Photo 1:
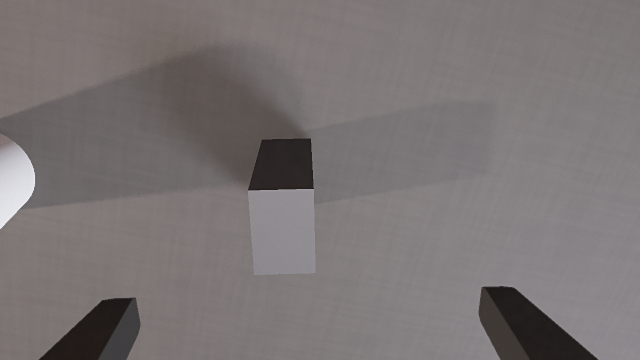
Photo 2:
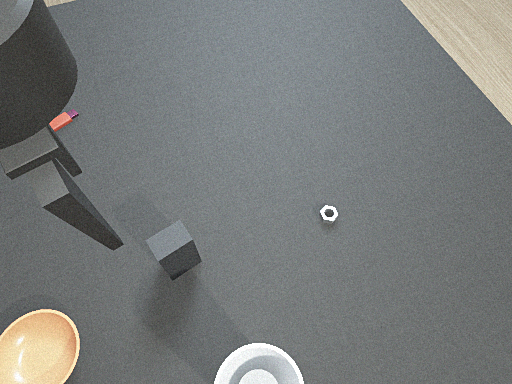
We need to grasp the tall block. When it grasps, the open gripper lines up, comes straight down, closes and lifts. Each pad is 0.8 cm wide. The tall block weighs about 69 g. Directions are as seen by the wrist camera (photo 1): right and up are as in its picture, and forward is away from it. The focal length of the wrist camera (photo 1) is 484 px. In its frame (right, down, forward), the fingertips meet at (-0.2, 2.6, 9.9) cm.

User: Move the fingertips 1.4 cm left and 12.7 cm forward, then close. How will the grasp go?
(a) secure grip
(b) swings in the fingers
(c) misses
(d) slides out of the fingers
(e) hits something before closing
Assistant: a

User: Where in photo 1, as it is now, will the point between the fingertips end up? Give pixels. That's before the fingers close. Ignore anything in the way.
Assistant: (285, 235)

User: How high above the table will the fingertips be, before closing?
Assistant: 5.3 cm

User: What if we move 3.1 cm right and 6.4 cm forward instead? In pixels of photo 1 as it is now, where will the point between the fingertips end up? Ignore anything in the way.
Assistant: (406, 256)

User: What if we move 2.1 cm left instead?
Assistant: (206, 305)

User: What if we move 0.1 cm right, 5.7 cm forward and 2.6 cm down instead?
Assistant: (316, 341)

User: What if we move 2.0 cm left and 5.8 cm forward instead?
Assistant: (251, 259)

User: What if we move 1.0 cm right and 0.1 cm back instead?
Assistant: (360, 306)

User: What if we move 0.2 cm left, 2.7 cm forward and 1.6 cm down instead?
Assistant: (306, 338)
